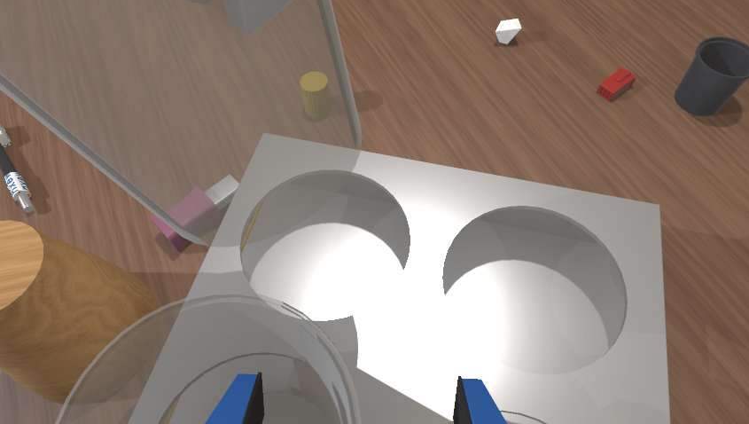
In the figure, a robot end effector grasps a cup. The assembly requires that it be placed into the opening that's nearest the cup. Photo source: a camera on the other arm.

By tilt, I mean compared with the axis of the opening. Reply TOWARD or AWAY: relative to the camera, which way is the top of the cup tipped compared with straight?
AWAY

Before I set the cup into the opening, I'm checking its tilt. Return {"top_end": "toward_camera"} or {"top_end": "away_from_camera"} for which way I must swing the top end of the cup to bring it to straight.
{"top_end": "toward_camera"}

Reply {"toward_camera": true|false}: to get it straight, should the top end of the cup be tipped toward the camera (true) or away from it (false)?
{"toward_camera": true}

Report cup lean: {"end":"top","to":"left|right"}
{"end":"top","to":"left"}

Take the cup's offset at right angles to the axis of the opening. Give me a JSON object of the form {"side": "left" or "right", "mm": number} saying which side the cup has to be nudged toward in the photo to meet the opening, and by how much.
{"side": "right", "mm": 13}

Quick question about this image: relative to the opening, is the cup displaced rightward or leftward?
It's displaced leftward.

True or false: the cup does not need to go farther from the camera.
False

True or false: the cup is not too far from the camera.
True
